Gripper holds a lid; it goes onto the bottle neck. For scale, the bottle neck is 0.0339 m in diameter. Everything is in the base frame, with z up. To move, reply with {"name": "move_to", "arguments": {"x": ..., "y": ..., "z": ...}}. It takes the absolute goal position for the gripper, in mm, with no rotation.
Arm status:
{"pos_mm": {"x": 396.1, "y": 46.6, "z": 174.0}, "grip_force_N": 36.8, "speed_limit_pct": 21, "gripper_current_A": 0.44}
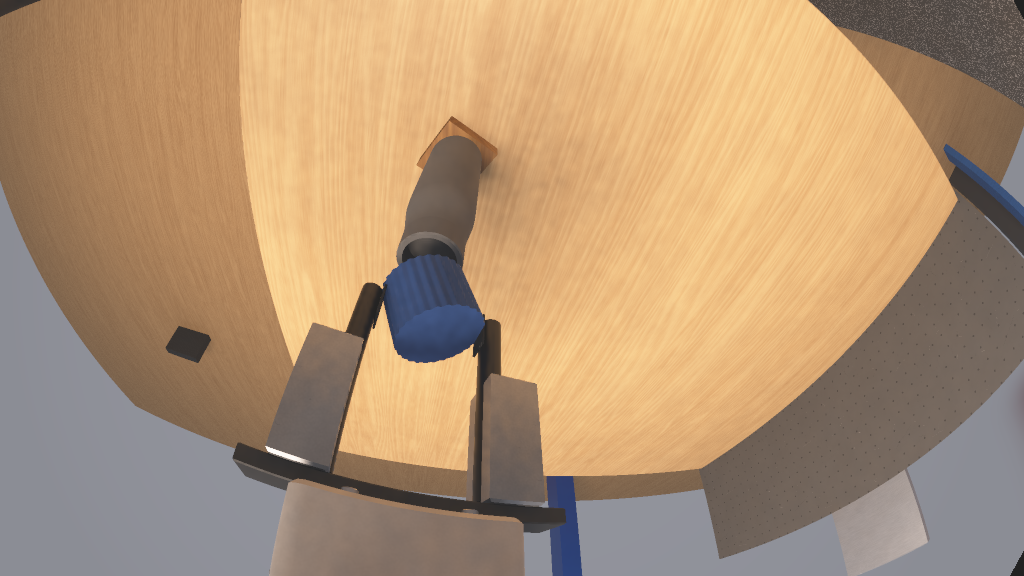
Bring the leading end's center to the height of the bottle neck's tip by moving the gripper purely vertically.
{"name": "move_to", "arguments": {"x": 396.1, "y": 46.6, "z": 157.1}}

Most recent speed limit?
21%

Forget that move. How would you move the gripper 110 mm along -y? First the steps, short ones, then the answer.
Now at {"x": 396.1, "y": 46.6, "z": 174.0}
Move by {"x": 0.0, "y": -110.0, "z": 0.0}
x: 396.1 + 0.0 = 396.1
y: 46.6 - 110.0 = -63.4
z: 174.0 + 0.0 = 174.0
So: {"name": "move_to", "arguments": {"x": 396.1, "y": -63.4, "z": 174.0}}
